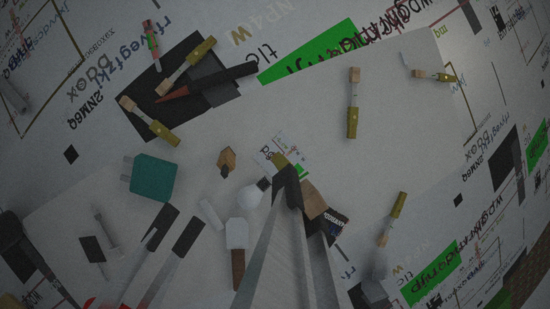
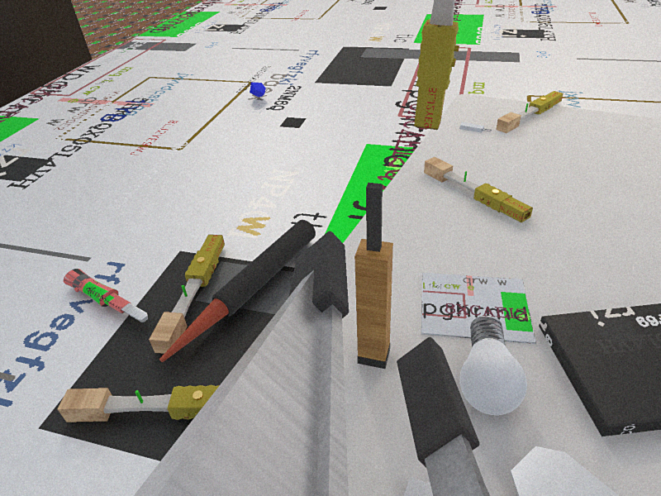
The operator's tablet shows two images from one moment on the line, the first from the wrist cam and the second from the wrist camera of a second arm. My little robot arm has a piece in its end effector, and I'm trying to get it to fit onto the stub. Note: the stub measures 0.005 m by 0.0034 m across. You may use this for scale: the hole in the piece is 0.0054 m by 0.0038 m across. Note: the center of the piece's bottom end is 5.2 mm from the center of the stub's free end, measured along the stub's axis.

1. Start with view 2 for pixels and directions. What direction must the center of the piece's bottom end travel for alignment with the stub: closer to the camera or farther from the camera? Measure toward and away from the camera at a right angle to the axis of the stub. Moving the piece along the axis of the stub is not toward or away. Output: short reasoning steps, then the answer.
View 2: leading end at (427, 124), stub at (374, 185)
View 1: leading end at (277, 159), stub at (224, 175)
Let g be the gap along the axis, d the offset away from view 2's camera, and s the offset to the right in view 2
s ≈ 18.0 mm
In view 2 it looks 23.0 mm out along the axis: 0.85 g + 0.53 d - 0.03 s = 23.0
In view 1 it looks -18.3 mm out along the axis: 0.26 g - 0.8 d + 0.53 s = -18.3
Solving: g = 5.0 mm, d = 36.4 mm
=> closer

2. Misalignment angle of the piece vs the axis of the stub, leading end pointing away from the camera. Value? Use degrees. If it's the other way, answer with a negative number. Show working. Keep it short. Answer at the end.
Leading end at (427, 124)
30 mm back along its center line: (438, 43)
If it were straight, that would be at (433, 43)
The difference has a component of 0.2 px closer to the camera
At about 0.9 px/mm, that's 0.2 / 0.9 = 0.2 mm
Its rear end leans asin(0.2 / 30) = 0° that way
=> 0

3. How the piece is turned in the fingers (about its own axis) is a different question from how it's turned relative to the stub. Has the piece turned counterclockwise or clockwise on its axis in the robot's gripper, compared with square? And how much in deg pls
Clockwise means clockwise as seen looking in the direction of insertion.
10 degrees clockwise

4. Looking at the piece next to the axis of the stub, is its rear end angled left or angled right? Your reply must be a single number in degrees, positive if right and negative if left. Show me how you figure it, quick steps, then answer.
Leading end at (427, 124)
30 mm back along its center line: (438, 43)
If it were straight, that would be at (433, 43)
The difference has a component of 4.9 px right
At about 2.96 px/mm, that's 4.9 / 2.96 = 1.7 mm
Its rear end leans asin(1.7 / 30) = 3° that way, so its leading end points left
=> 3

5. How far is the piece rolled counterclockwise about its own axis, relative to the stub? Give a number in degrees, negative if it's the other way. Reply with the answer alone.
-2
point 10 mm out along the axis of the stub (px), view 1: (223, 179)
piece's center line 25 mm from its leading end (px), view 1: (285, 168)
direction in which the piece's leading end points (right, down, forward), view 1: [-0.17, -0.22, 0.96]
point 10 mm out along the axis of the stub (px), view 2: (374, 159)
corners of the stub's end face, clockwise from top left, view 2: (368, 182), (382, 183), (380, 189), (365, 187)
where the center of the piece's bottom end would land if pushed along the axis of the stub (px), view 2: (426, 137)
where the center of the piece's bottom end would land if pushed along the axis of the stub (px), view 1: (276, 157)

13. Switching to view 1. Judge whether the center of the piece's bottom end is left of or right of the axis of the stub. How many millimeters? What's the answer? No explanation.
38.8 mm right
